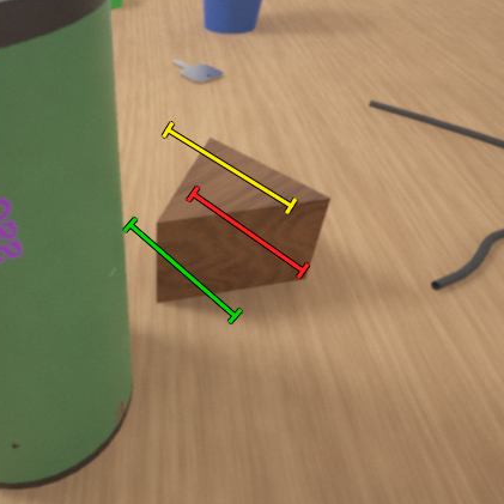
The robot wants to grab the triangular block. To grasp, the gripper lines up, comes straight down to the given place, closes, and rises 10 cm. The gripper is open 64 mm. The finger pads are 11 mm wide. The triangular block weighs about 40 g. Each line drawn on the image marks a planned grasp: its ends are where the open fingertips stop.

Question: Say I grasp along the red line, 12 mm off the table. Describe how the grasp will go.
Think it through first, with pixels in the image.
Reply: Open fingertips: (193, 194) and (303, 270)
Way in: clear.
The fingers overlap it by 28 mm from their tips.
Width at the pads: 57 mm
Once gripped, the pads press on it about 15° from head-on.
Weight: about 40 g
Center of mass: (226, 224), 12 mm horizontally from the middle of where it's gripped
The pads can hold that.
Answer: It's held firmly, and lifts cleanly.
